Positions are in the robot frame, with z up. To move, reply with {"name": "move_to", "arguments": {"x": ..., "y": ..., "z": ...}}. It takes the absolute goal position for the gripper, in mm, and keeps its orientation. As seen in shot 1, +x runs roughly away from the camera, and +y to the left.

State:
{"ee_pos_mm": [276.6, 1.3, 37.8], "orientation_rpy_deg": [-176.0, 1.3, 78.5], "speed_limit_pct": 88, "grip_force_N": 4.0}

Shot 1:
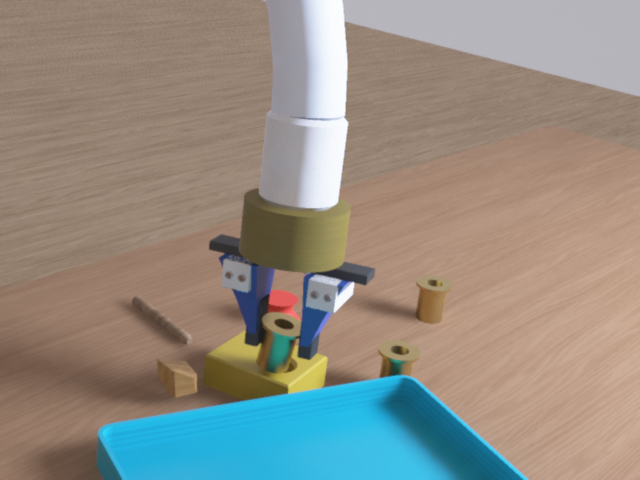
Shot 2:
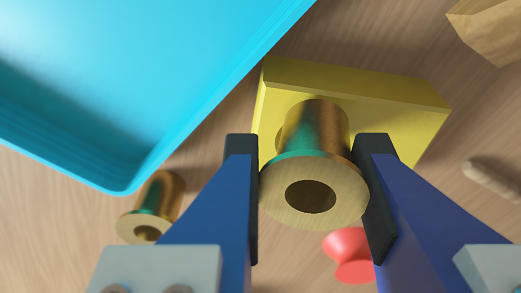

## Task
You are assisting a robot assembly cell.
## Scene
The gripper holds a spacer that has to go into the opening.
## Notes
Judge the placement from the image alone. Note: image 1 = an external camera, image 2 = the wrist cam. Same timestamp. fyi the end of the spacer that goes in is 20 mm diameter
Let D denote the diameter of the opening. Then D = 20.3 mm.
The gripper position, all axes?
[276.6, 1.3, 37.8]
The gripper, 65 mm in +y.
{"name": "move_to", "arguments": {"x": 276.6, "y": 66.3, "z": 37.8}}
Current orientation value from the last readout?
[-176.0, 1.3, 78.5]
